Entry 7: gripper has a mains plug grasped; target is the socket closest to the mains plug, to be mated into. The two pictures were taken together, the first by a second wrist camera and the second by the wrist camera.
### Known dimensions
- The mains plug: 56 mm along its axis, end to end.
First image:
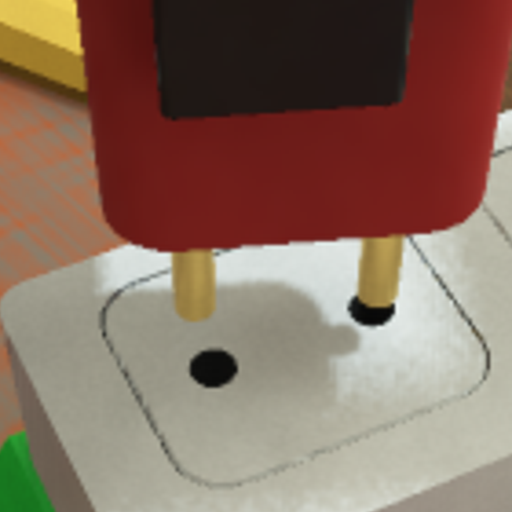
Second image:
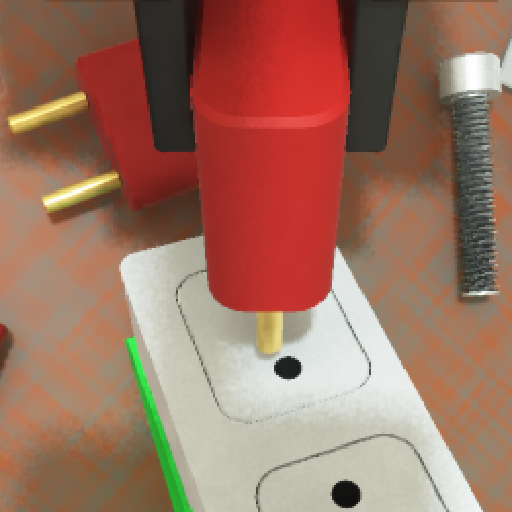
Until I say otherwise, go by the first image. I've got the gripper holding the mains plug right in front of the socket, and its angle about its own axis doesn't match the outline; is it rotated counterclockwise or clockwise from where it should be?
It's rotated 20° clockwise from where it should be.

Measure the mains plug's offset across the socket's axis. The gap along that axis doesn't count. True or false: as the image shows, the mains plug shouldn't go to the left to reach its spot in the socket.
True
